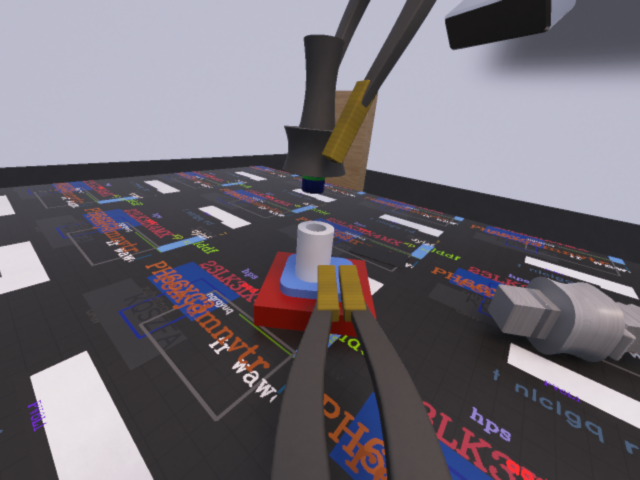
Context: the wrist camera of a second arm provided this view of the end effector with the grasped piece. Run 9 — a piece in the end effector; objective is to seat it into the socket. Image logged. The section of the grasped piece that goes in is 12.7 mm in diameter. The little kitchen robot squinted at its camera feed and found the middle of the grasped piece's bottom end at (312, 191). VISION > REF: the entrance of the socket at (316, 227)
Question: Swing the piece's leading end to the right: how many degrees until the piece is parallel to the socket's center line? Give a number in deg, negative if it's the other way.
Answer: 0
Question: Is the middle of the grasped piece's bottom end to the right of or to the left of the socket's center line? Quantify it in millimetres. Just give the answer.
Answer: Left, 3.7 mm
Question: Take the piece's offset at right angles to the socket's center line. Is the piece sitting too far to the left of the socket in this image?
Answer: Yes
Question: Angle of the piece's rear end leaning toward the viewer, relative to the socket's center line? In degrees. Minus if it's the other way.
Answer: 0
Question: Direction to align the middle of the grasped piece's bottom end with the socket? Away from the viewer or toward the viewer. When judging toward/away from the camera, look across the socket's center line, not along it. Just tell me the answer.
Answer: Away
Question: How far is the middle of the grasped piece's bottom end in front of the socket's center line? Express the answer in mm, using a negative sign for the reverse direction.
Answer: +5.8
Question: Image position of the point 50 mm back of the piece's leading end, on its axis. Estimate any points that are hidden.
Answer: (320, 89)
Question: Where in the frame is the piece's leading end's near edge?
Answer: (312, 194)
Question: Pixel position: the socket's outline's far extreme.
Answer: (316, 223)
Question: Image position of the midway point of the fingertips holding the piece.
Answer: (312, 153)
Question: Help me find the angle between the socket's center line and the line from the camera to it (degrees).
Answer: 68°
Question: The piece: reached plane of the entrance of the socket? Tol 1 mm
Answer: No
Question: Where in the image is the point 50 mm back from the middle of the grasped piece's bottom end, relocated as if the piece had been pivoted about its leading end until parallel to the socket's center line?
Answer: (320, 89)
